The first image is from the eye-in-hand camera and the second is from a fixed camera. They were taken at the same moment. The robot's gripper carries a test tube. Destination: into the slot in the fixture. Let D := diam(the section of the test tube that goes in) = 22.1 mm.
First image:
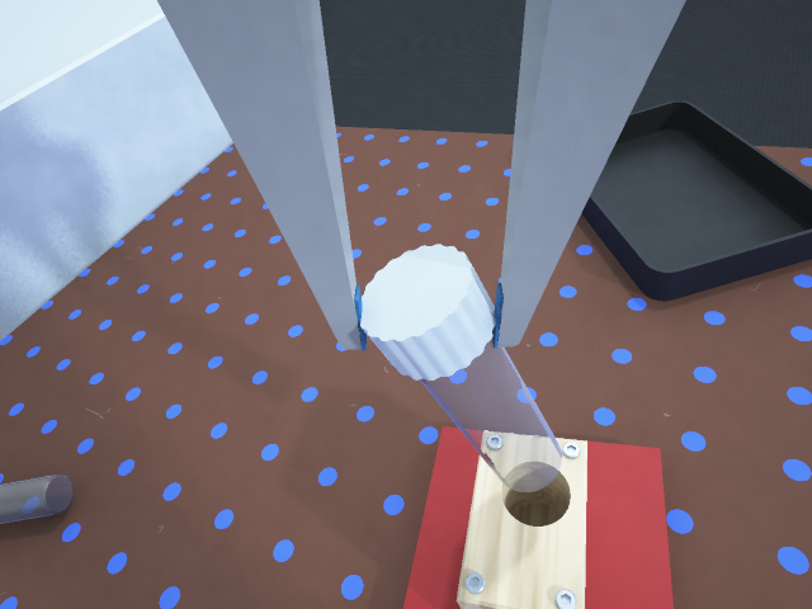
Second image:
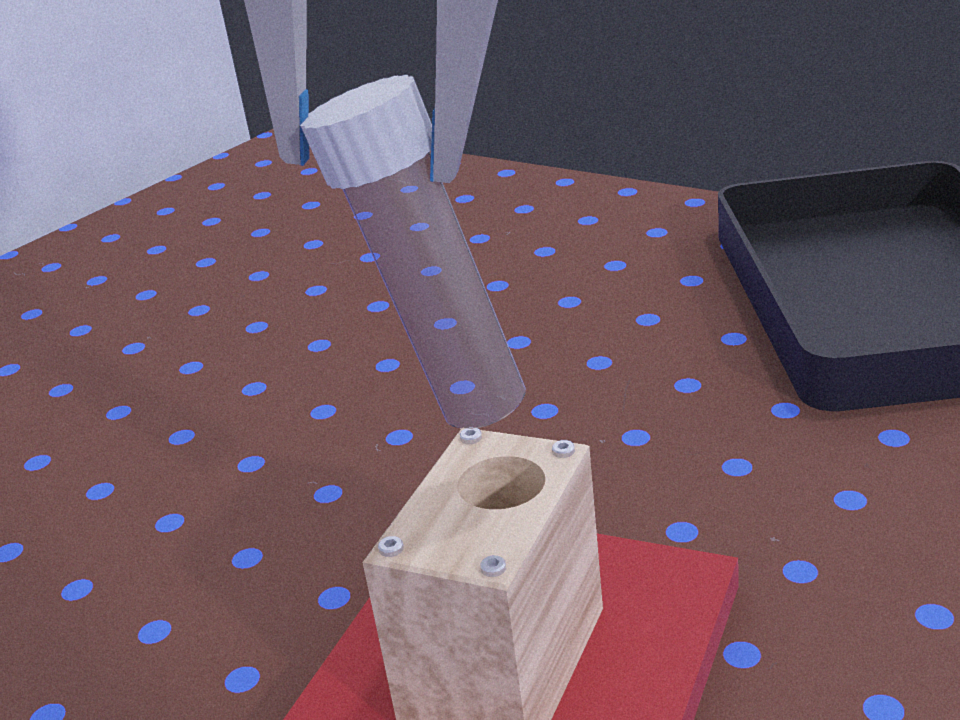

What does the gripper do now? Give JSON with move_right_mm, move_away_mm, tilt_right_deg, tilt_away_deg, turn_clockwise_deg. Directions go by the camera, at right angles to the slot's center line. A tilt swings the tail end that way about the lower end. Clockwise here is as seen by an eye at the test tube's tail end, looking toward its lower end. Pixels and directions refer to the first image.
{"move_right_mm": 1.3, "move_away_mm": -0.1, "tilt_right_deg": 14, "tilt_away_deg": 1, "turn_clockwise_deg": 0}
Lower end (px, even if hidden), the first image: (528, 459)
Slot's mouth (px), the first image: (535, 492)
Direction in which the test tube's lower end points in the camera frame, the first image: [0.44, 0.62, 0.64]
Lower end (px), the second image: (486, 405)
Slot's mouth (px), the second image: (501, 482)
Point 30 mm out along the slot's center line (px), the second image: (488, 386)
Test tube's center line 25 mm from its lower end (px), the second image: (451, 323)
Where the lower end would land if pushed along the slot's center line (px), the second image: (496, 481)
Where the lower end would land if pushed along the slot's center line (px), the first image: (531, 492)
